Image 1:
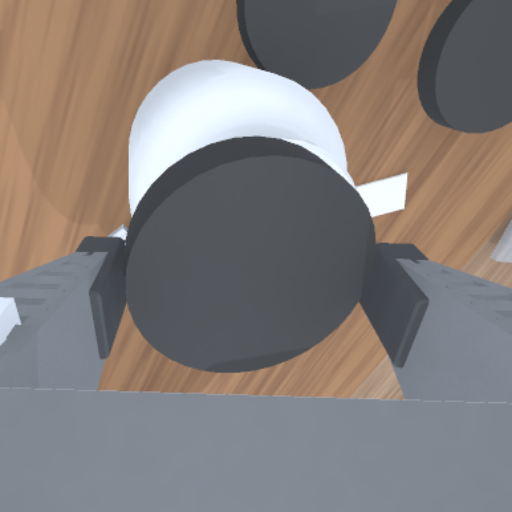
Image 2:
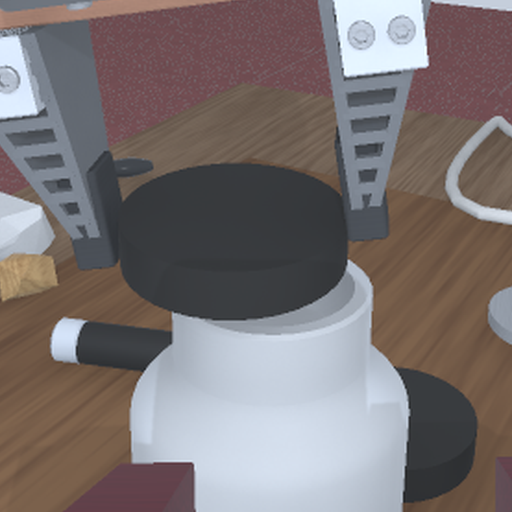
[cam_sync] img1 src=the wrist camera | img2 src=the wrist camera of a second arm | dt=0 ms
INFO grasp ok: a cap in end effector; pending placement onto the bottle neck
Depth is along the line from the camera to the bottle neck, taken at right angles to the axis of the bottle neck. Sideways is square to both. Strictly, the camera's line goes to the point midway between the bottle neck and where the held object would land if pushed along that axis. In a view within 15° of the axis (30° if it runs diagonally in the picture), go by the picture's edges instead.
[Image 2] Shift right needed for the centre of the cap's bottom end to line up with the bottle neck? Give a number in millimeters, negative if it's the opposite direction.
+9
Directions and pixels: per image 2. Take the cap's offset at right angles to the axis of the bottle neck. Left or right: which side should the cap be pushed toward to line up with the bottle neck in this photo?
right
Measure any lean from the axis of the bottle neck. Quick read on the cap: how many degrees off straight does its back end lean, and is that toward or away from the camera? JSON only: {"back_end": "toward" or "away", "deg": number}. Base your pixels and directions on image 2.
{"back_end": "toward", "deg": 4}
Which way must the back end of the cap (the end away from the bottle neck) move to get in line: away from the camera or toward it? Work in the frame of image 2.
Away from the camera
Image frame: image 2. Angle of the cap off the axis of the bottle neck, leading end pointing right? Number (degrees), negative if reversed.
0
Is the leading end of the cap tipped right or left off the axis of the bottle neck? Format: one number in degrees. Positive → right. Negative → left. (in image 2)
0
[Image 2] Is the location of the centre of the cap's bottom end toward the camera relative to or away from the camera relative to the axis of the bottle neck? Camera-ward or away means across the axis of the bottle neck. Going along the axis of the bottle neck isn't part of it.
Away
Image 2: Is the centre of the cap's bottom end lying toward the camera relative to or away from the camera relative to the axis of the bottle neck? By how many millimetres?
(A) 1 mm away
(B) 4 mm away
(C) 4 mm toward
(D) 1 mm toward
A
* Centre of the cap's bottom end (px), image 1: [239, 256]
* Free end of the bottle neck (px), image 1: [269, 242]
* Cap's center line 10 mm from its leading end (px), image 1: [250, 279]
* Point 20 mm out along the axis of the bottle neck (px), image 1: [295, 281]
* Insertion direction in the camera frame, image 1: [-0.14, -0.57, 0.81]
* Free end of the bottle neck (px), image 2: [273, 283]
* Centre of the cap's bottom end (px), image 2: [235, 256]
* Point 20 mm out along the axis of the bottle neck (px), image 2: [274, 208]
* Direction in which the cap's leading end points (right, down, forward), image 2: [-0.04, 0.92, 0.39]
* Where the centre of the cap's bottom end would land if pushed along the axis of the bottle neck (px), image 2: [235, 281]
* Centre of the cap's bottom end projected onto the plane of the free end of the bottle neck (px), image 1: [233, 244]
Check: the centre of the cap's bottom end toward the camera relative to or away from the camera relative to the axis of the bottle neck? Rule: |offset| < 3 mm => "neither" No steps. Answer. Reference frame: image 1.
Toward
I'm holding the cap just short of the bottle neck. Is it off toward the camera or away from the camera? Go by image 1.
It's off toward the camera.
